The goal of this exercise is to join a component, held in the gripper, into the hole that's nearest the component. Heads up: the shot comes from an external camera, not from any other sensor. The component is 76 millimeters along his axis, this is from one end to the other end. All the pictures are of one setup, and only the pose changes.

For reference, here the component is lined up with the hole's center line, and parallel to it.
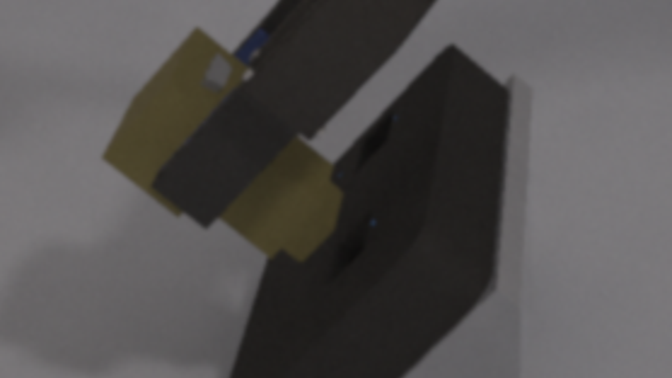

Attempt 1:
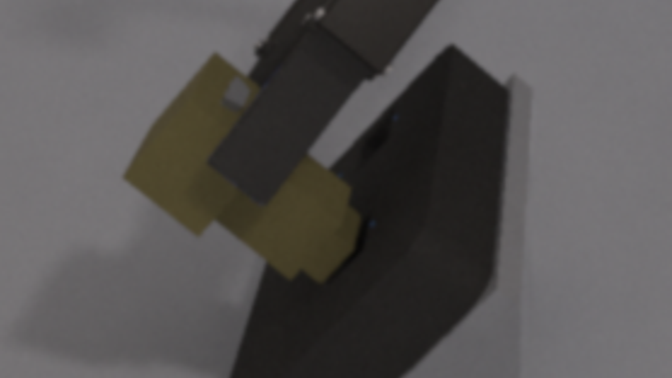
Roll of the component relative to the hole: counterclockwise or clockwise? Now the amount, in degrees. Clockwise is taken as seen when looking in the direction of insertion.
3° counterclockwise

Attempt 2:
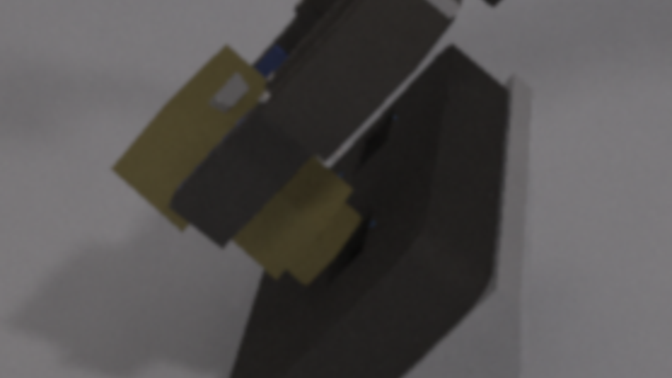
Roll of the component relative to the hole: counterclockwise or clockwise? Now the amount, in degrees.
9° clockwise

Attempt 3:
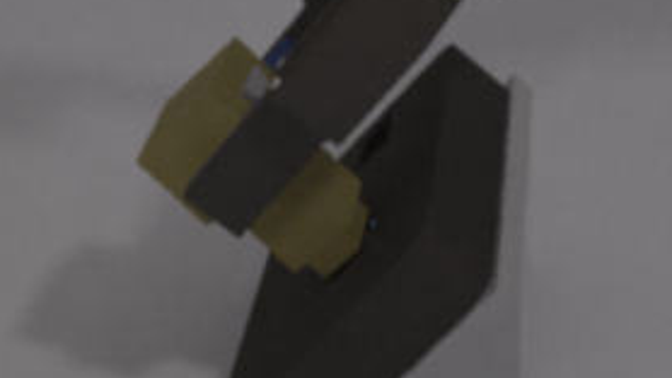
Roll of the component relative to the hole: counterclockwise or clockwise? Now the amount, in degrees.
0°

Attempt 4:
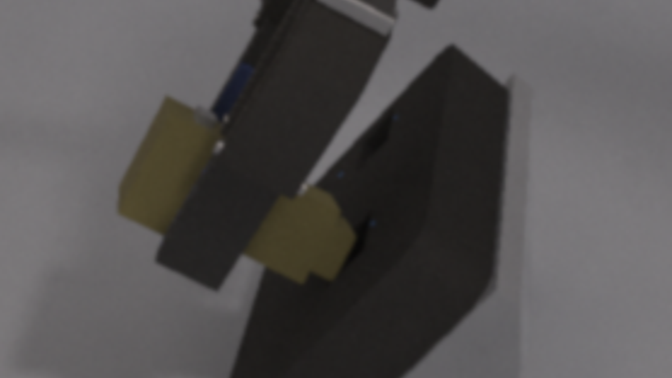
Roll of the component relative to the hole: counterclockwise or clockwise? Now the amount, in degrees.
21° counterclockwise

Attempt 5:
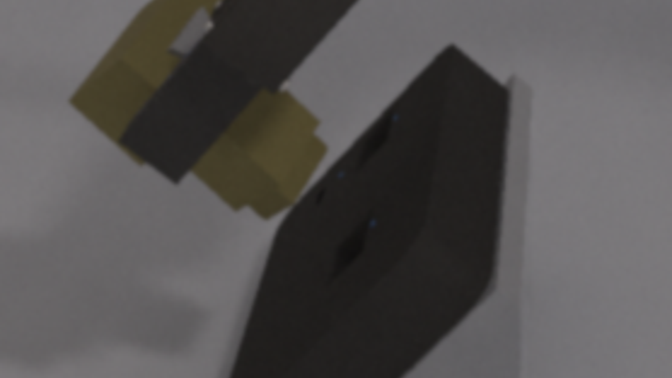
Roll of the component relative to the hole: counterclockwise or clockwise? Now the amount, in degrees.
27° clockwise
